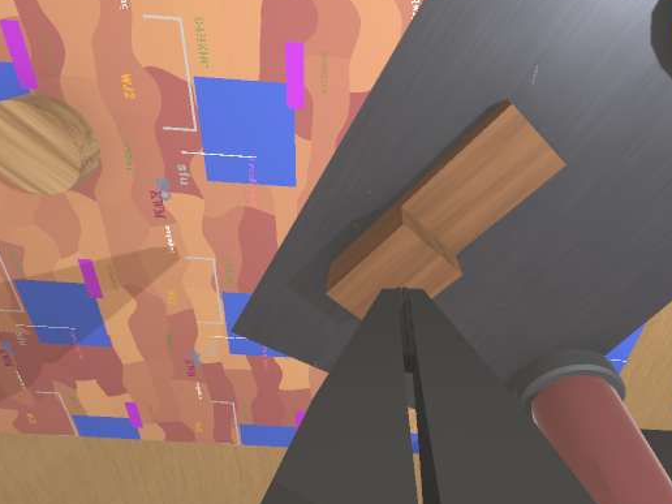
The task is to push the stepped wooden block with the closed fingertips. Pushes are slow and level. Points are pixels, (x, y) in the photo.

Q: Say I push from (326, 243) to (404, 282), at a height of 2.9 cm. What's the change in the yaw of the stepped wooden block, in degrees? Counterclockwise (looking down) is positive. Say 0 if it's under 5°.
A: 23

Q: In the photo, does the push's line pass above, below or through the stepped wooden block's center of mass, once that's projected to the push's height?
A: Below it
